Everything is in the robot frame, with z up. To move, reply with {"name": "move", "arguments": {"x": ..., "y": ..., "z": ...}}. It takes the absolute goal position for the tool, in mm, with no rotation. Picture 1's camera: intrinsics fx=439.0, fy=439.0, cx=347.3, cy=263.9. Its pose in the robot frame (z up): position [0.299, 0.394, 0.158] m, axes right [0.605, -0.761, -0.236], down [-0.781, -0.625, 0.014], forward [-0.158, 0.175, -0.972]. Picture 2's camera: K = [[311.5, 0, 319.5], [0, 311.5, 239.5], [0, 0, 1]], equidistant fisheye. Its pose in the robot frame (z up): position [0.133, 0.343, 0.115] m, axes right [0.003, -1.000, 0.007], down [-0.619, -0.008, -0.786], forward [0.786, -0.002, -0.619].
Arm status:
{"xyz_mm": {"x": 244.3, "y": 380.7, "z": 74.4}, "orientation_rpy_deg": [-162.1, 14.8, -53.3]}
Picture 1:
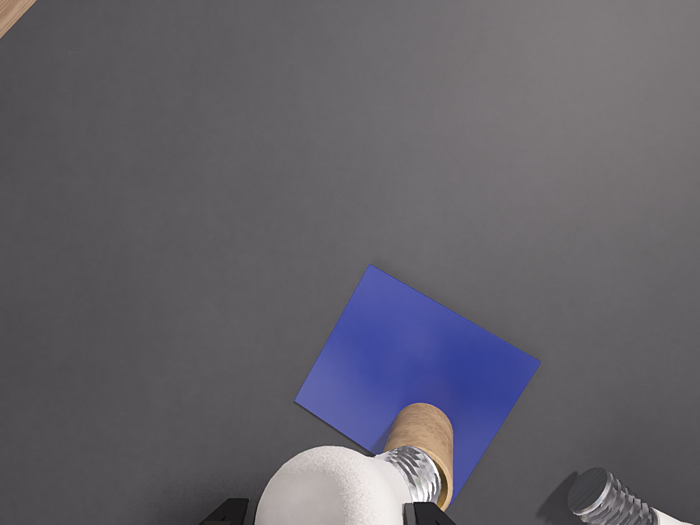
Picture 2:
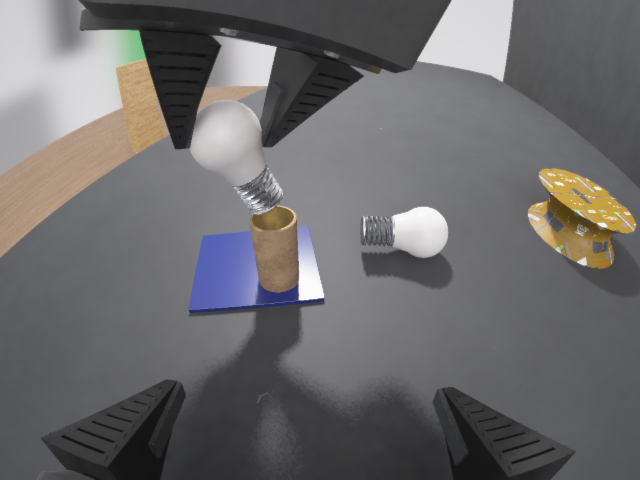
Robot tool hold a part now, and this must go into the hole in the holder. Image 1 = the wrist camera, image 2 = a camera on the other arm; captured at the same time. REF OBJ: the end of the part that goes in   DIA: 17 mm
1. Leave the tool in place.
{"name": "move", "arguments": {"x": 244.3, "y": 380.7, "z": 74.4}}
